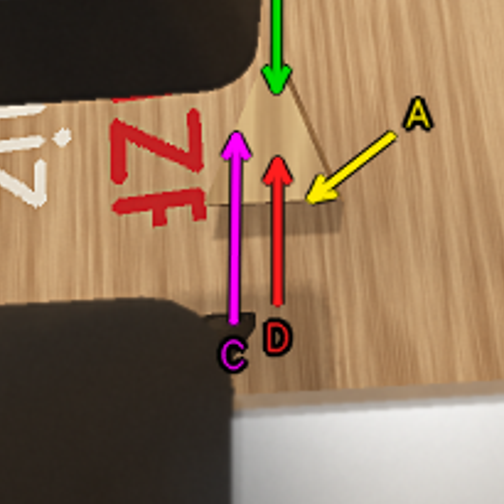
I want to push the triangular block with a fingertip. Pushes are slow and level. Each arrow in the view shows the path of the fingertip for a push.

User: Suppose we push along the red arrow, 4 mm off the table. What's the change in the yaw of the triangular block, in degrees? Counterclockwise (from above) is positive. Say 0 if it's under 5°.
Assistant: 0

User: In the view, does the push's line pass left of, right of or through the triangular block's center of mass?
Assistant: Through it

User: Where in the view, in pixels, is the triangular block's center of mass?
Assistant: [276, 150]

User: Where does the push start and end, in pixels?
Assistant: From [277, 302] to [277, 161]
